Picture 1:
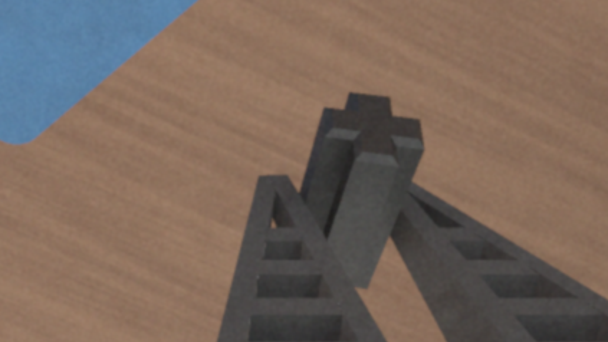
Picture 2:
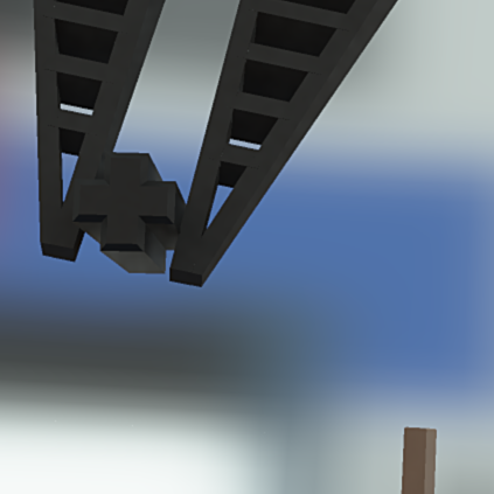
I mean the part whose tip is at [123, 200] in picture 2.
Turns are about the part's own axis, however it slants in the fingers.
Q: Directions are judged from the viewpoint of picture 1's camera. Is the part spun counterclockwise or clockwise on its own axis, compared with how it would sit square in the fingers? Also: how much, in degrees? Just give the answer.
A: 10 degrees clockwise
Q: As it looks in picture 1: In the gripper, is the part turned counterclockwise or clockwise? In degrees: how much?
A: 10 degrees clockwise
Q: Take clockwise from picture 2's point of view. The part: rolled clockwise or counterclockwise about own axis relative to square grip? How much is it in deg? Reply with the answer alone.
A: 10 degrees counterclockwise
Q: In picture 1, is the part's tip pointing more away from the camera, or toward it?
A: away
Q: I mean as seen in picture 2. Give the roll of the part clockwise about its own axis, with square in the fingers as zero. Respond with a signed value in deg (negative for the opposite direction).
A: -10
